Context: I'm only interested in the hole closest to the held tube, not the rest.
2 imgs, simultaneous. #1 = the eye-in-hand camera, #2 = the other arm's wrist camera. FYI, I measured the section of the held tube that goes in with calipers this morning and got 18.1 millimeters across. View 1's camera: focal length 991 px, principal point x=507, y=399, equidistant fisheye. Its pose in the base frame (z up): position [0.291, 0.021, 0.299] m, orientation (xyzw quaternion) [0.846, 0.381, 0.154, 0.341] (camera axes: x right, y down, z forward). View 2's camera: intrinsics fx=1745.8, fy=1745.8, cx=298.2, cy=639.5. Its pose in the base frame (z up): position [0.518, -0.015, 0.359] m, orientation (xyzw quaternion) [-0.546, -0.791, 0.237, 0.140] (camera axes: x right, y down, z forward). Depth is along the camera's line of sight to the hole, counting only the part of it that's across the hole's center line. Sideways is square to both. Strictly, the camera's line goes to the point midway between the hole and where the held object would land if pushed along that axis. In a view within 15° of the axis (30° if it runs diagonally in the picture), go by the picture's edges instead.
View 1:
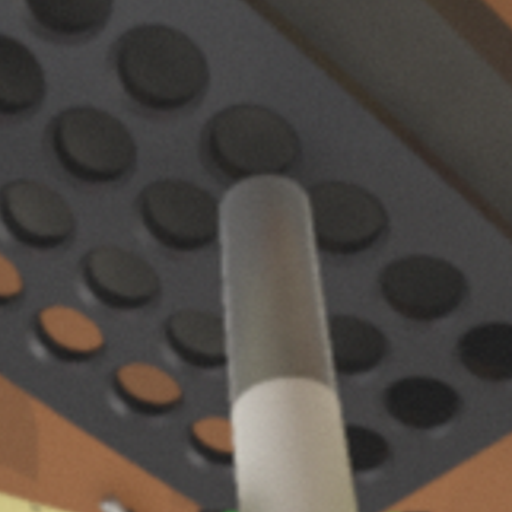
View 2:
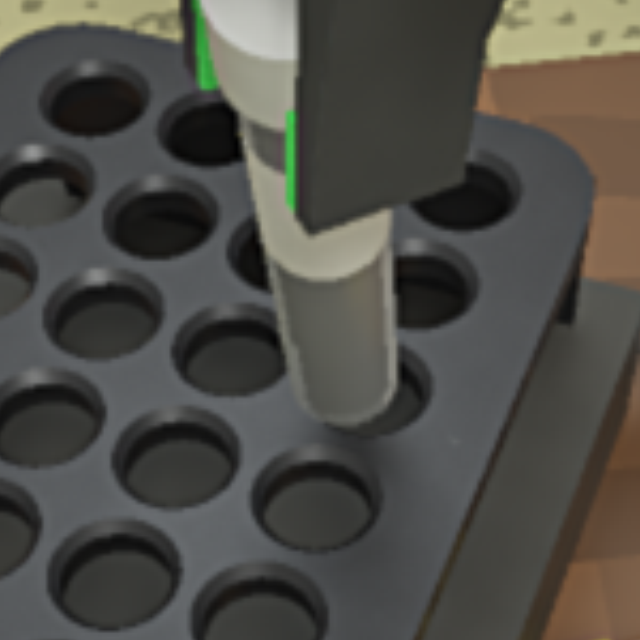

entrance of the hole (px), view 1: x=249, y=151
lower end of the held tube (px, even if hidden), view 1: x=264, y=206
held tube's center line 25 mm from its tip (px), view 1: x=272, y=293
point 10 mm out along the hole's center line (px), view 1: x=239, y=176
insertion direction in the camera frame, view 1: [0.00, -0.69, 0.72]
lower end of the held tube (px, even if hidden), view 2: x=344, y=378
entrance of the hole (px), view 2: x=369, y=386
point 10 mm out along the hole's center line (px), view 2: x=368, y=348
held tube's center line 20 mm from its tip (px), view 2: x=337, y=325
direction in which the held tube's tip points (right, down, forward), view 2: [0.07, 0.27, 0.96]
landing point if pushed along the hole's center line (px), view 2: x=344, y=418
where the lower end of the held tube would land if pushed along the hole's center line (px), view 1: x=274, y=179
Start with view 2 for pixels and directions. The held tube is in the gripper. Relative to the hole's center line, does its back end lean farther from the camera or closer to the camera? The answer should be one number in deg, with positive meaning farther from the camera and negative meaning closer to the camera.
-16
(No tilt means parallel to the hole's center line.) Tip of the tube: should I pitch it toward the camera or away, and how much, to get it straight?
Toward, 16°
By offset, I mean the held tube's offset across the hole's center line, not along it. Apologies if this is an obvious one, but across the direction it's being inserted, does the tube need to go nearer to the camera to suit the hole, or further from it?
further
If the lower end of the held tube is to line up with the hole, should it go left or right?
right
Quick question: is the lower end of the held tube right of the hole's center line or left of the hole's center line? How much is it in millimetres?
4 mm left
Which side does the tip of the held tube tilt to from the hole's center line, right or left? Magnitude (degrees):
2° right
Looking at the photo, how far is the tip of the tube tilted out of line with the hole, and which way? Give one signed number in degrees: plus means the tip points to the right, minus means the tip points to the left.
2°
